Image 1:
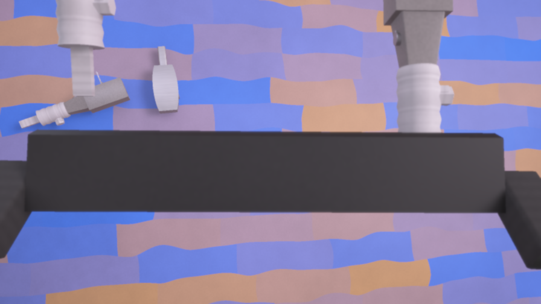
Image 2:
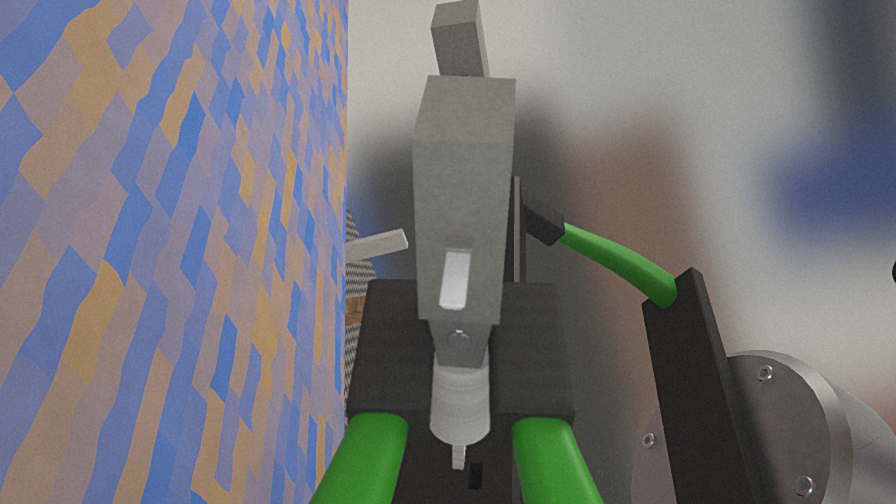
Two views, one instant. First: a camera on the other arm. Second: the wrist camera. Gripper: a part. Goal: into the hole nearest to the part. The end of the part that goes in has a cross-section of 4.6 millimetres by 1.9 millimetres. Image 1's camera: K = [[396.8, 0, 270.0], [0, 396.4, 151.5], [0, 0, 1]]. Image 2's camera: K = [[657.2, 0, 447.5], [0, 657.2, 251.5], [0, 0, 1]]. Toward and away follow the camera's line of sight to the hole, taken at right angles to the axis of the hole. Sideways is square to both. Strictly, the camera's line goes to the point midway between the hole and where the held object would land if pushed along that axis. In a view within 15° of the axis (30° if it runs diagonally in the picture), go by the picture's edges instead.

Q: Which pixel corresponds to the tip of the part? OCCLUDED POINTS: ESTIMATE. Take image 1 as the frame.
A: (84, 96)
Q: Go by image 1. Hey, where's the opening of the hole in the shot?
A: (89, 133)
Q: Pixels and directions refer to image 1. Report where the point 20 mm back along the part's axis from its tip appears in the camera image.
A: (79, 11)
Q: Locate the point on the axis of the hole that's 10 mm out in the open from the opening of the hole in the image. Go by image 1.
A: (90, 91)
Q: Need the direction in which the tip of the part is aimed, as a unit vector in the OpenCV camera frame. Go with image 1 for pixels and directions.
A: [0.00, 0.99, 0.12]
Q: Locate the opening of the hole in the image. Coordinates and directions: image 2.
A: (475, 475)
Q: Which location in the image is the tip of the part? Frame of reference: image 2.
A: (459, 457)
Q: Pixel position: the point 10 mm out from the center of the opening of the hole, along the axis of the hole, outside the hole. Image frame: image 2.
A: (466, 444)
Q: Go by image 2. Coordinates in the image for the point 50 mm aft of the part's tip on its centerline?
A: (464, 227)
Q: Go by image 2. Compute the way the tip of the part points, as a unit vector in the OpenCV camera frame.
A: [0.00, 0.75, 0.66]
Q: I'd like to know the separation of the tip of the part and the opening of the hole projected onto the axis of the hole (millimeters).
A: 9.2 mm
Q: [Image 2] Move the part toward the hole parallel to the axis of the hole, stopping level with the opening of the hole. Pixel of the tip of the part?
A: (467, 486)
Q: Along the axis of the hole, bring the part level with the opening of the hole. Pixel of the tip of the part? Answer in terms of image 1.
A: (82, 133)
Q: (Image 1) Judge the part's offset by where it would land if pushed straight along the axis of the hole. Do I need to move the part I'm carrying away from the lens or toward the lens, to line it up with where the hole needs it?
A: I need to move it toward the lens.
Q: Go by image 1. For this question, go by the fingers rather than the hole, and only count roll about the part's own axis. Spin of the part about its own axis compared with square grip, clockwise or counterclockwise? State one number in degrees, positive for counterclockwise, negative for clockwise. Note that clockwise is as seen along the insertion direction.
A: -4
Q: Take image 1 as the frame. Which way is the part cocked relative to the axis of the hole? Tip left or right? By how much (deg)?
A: Right, 5 degrees
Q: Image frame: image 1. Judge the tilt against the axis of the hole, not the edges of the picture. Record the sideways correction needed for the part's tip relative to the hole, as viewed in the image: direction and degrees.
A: Left, 5°
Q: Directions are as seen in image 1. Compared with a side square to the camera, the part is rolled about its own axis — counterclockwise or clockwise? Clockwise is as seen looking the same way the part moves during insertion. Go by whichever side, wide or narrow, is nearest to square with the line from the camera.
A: Clockwise
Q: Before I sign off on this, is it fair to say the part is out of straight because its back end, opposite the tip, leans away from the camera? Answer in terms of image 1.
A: No
